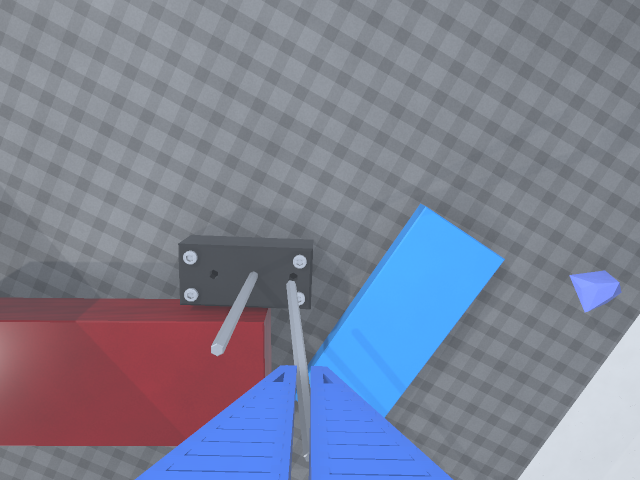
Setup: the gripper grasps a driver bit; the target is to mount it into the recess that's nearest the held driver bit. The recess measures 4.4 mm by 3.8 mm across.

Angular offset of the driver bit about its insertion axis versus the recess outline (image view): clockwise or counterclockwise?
counterclockwise
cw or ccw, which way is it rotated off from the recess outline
ccw
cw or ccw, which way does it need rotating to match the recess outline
cw
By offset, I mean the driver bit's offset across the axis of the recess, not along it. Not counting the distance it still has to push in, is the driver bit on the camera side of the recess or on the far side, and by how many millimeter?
On the camera side, 3.2 mm.
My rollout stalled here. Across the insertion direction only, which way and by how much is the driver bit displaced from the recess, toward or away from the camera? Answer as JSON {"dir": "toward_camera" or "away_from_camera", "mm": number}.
{"dir": "toward_camera", "mm": 3.2}
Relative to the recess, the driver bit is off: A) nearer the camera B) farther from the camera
A
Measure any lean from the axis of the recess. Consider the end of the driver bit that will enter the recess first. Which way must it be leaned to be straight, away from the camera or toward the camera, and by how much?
Away from the camera, 14°
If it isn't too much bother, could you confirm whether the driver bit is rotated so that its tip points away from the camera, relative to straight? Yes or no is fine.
No
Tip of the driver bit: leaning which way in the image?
Left
